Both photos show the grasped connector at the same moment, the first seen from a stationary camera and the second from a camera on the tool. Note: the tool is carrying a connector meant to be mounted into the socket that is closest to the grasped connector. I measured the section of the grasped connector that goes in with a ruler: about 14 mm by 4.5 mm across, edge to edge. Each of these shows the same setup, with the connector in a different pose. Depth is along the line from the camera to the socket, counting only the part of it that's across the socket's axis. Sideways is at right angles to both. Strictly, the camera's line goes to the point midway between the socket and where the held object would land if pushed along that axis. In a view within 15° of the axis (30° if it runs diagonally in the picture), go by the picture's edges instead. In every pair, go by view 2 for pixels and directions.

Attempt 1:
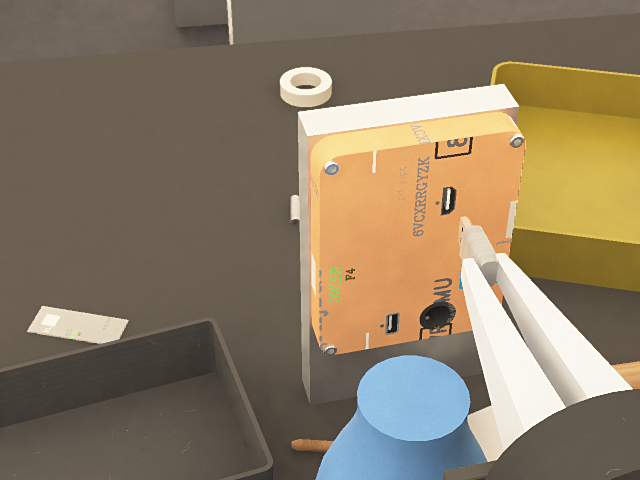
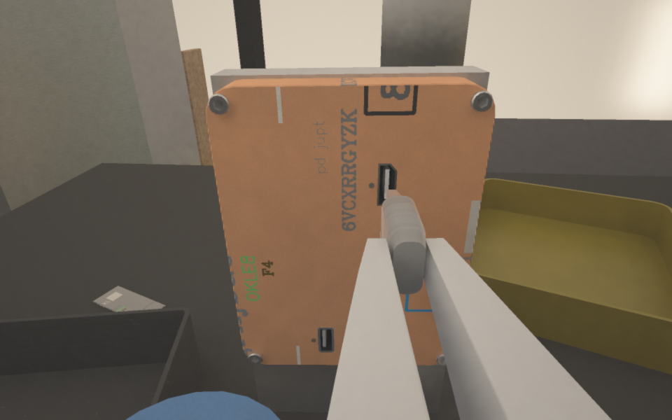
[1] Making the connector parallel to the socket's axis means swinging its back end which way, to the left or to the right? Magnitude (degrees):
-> 0.0 degrees
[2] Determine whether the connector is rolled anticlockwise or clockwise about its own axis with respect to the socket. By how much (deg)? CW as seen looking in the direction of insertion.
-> 0.0 degrees
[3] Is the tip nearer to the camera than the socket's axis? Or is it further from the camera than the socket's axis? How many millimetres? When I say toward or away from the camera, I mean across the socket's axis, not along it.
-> 0.0 mm
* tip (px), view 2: (393,210)
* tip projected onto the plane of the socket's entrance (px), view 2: (387,185)

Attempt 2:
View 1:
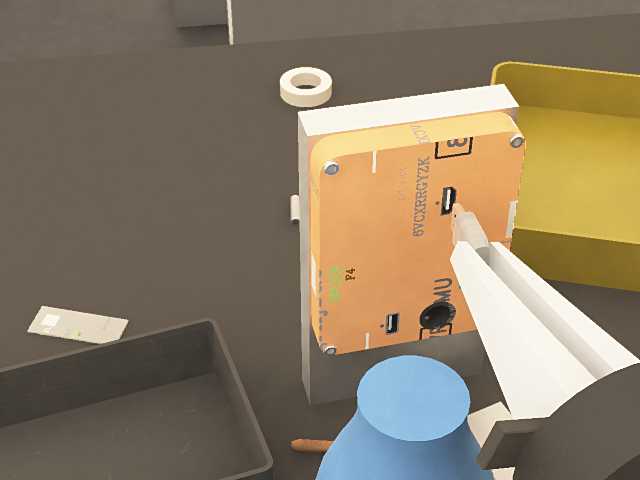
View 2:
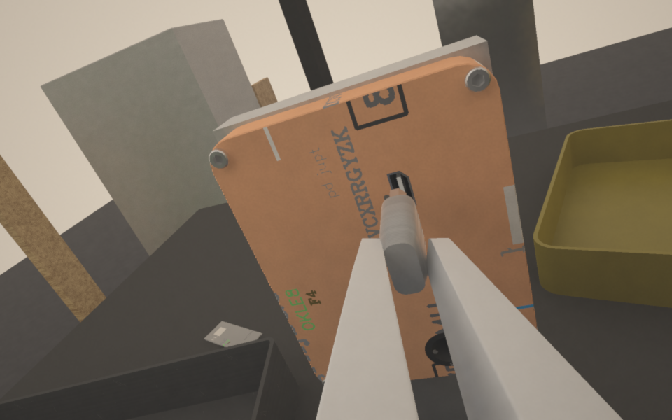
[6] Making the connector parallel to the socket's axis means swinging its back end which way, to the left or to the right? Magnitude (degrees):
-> right, 0.1 degrees
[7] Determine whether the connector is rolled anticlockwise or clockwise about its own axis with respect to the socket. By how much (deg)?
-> 0.0 degrees
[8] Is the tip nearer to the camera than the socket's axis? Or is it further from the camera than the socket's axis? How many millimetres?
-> 0.0 mm
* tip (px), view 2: (403,208)
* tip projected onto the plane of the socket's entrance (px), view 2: (402,193)

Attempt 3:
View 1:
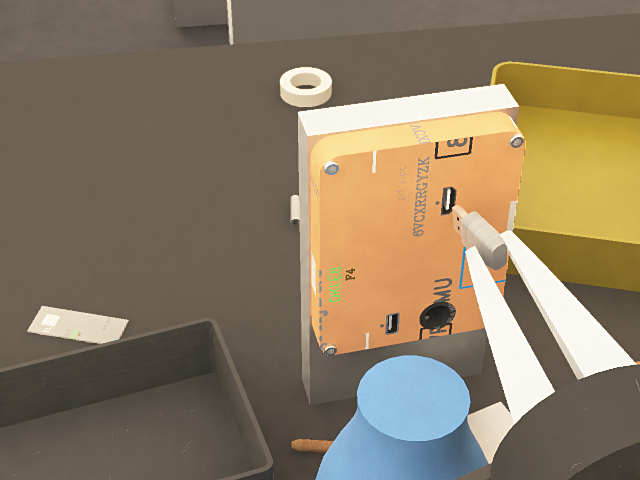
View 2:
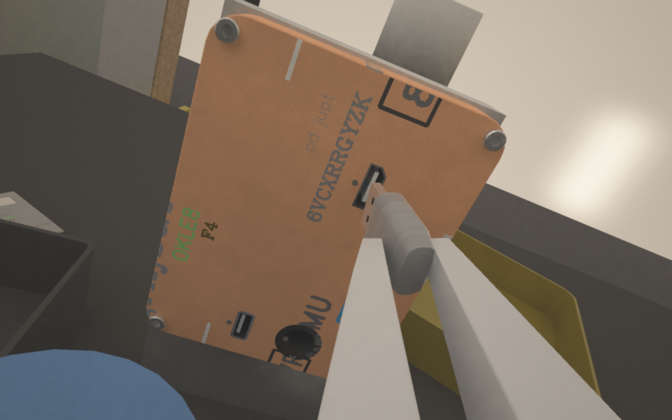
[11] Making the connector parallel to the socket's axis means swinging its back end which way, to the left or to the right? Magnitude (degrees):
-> left, 13.6 degrees
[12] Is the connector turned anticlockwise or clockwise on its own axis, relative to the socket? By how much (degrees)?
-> anticlockwise, 10.4 degrees
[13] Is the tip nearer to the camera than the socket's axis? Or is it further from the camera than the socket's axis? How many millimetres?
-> 0.0 mm
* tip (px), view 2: (372,202)
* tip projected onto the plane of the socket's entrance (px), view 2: (370,188)

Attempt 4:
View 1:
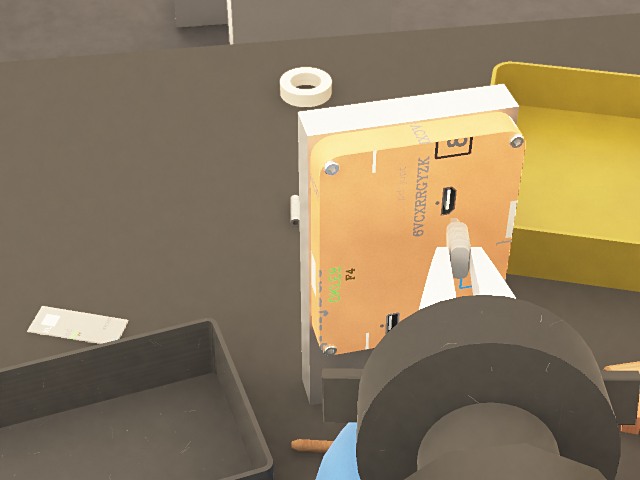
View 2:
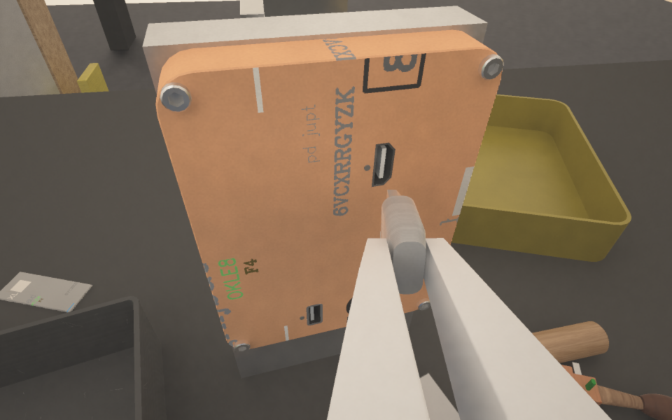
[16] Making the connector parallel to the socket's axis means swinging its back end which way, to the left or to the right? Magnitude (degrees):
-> right, 6.5 degrees
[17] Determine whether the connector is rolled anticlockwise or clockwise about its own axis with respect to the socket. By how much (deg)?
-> 0.0 degrees
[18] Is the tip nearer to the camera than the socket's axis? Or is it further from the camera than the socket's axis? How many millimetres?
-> further, 7.7 mm
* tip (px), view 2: (393,210)
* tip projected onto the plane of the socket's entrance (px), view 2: (380,187)
